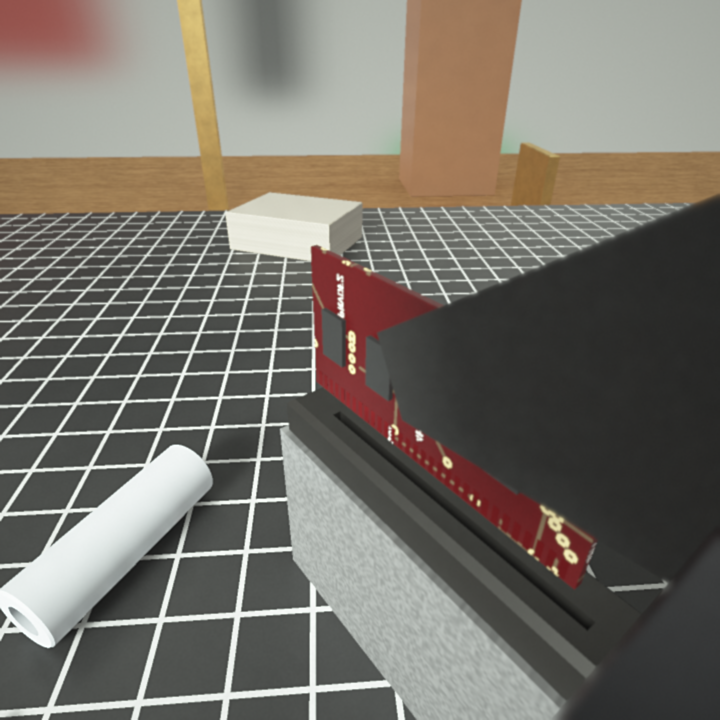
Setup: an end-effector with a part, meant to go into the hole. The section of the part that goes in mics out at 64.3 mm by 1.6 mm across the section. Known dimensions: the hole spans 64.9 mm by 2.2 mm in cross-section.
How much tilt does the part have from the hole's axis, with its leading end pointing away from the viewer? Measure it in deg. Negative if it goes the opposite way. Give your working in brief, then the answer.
If it were straight, the part would be seen about 48° from end-on
It's seen about 48° from end-on
Its upper end leans 48 - 48 = 0°
Final answer: 0
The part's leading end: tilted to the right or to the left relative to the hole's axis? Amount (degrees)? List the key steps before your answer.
Leading end at x=418, y=460
30 mm back along its center line: x=432, y=311
If it were straight, that would be at x=431, y=311
The difference has a component of 1.0 px to the right
At about 6.7 px/mm, that's 1.0 / 6.7 = 0.1 mm
Its upper end leans asin(0.1 / 30) = 0° that way
Final answer: 0°
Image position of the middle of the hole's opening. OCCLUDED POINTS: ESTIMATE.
x=435, y=495
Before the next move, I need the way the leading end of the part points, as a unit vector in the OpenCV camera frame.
[-0.01, 0.85, 0.52]
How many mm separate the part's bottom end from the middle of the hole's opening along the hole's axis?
9.0 mm
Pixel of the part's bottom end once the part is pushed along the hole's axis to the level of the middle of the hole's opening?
x=415, y=495
